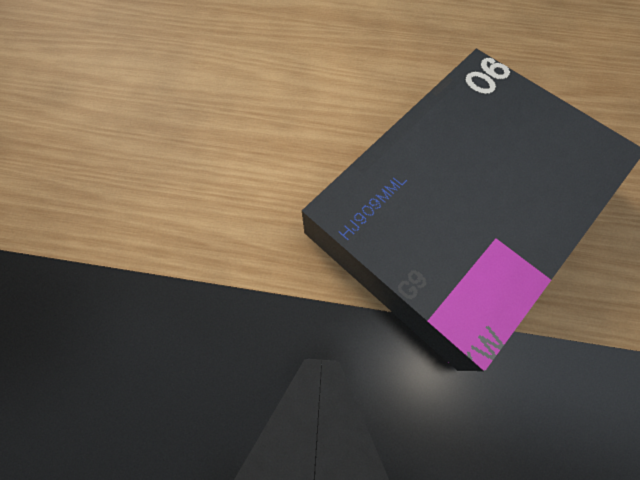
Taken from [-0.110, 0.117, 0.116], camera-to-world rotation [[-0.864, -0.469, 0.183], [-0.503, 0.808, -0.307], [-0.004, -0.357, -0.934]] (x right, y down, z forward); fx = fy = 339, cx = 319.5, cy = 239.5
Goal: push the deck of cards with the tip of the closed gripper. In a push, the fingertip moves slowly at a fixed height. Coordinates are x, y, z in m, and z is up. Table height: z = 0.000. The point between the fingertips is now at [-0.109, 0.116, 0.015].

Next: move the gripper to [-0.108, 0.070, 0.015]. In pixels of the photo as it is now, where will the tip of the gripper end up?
[388, 230]

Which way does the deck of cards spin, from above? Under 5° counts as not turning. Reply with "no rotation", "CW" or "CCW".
CW
